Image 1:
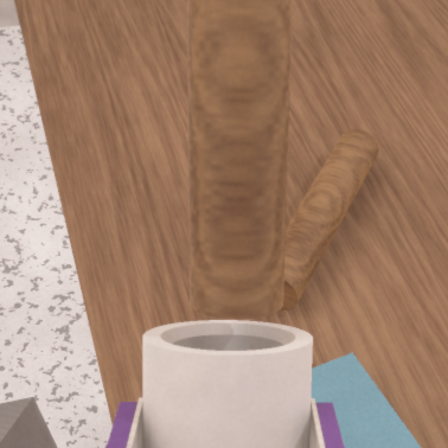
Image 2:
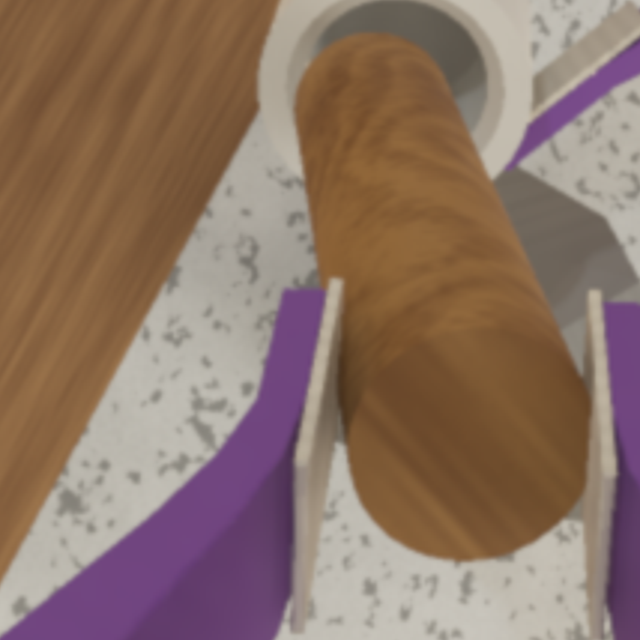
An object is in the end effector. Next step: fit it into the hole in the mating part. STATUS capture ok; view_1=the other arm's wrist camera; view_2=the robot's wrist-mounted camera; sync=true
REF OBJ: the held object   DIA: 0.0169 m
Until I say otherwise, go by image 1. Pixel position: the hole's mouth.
(228, 335)
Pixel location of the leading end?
(236, 302)
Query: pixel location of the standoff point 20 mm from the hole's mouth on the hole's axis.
(230, 224)
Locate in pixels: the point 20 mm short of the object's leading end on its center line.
(238, 193)
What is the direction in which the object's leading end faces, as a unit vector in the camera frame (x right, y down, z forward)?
[-0.04, 0.94, 0.33]
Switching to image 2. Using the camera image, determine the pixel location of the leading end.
(372, 108)
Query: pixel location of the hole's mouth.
(395, 90)
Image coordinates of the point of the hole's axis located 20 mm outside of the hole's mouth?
(385, 157)
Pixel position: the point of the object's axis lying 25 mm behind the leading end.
(392, 172)
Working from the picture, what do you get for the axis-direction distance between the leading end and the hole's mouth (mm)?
6
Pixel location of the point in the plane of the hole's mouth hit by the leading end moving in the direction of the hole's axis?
(375, 90)
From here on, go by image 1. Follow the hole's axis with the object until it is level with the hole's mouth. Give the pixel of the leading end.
(236, 333)
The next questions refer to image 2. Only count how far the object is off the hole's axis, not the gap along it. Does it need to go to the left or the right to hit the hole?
right
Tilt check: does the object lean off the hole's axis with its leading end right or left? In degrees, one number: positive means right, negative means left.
-7
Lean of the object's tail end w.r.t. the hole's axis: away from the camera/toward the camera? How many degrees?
7° toward
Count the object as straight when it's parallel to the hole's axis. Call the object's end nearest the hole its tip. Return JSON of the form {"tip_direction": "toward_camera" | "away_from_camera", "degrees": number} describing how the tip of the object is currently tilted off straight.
{"tip_direction": "away_from_camera", "degrees": 7}
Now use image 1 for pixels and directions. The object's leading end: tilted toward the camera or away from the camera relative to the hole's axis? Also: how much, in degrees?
10° away
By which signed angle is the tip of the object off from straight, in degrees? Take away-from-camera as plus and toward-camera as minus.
+10°
